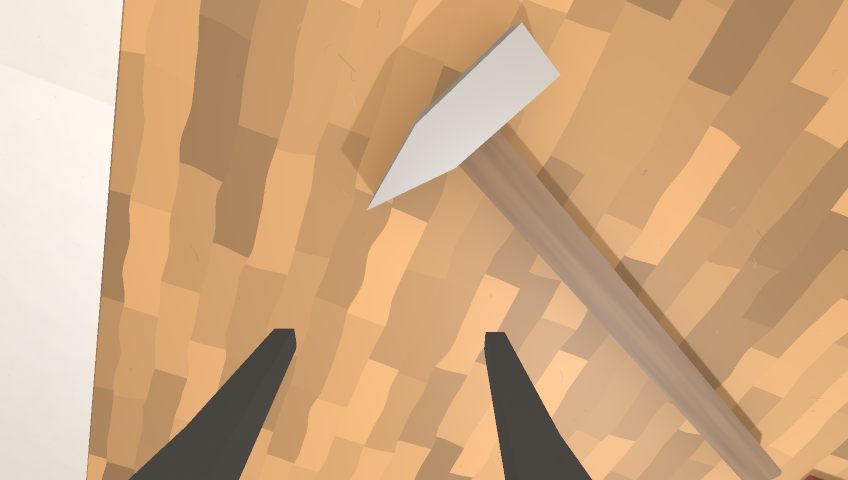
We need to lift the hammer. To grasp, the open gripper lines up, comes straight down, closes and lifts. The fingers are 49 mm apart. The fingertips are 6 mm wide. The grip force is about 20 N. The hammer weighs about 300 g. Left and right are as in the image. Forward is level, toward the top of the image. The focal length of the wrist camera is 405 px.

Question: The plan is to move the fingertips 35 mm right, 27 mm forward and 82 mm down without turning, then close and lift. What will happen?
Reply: A finger hits the hammer on the way in.

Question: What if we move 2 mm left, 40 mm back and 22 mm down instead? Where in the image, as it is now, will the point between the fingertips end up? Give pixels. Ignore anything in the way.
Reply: [394, 392]

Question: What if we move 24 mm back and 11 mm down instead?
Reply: [397, 379]

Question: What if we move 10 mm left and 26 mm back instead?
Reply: [356, 413]

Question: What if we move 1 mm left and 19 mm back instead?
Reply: [387, 393]
